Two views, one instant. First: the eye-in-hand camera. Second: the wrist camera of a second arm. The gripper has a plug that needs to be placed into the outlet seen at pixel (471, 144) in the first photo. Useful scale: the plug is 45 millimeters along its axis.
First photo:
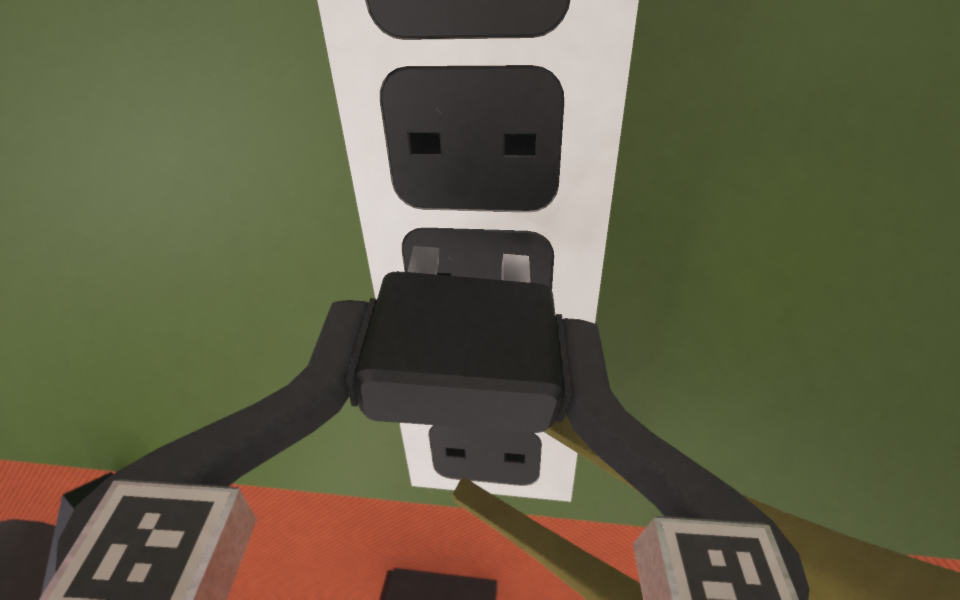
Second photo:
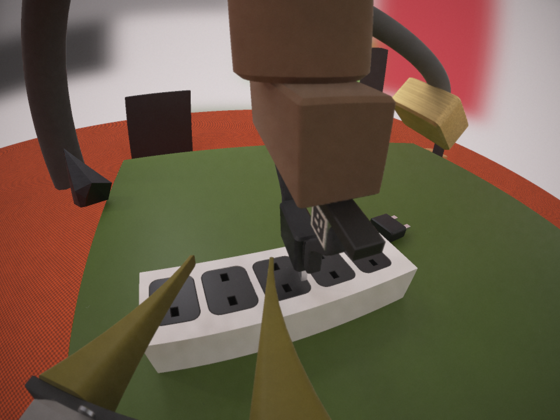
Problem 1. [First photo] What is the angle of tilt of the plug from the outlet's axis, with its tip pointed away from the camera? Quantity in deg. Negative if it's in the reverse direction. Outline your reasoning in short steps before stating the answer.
Tip at [471, 256]
30 mm back along its center line: [463, 346]
If it were straight, that would be at [448, 331]
The difference has a component of 11.1 px away from the camera
At about 3.81 px/mm, that's 11.1 / 3.81 = 2.9 mm
Its back end leans asin(2.9 / 30) = 6° that way, so its tip points toward the camera
=> -6
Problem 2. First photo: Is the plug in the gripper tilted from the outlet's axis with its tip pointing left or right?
Left
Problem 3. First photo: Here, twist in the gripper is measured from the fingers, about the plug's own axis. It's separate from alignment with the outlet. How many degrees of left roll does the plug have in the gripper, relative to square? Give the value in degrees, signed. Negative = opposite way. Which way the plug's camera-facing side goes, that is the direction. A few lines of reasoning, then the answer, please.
Across its tip, its midline runs from [414, 251] to [527, 261]
Square in the fingers, that would run from [414, 251] to [527, 261]
So it's rolled about 0°
=> 0
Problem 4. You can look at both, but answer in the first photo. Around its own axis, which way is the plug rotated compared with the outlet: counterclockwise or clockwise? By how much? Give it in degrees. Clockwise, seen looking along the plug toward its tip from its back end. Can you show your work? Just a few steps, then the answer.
Across its tip, its midline runs from [414, 251] to [527, 261]
Matched to the outlet, that would run from [414, 256] to [528, 255]
So it's rolled about 7° clockwise
=> Clockwise, 7°
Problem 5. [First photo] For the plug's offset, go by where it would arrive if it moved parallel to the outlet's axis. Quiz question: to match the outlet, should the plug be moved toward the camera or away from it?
Toward it
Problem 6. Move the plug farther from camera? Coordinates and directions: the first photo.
No
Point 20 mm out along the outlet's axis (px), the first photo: [456, 175]
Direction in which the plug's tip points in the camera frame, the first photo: [0.03, -0.69, 0.73]
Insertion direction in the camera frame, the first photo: [0.13, -0.58, 0.81]
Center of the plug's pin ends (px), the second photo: [297, 265]
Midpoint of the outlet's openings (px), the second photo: [326, 264]
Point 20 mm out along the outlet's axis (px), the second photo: [331, 244]
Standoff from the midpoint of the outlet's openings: 6.9 mm
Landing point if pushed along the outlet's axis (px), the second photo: [296, 272]
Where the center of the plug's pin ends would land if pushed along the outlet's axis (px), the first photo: [475, 243]
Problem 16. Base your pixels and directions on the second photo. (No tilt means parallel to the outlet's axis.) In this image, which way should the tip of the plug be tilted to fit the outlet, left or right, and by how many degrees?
Left, 4 degrees
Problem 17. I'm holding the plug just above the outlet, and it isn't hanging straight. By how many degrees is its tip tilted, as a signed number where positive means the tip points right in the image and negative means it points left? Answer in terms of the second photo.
4°
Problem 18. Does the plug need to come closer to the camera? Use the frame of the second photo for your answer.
No.
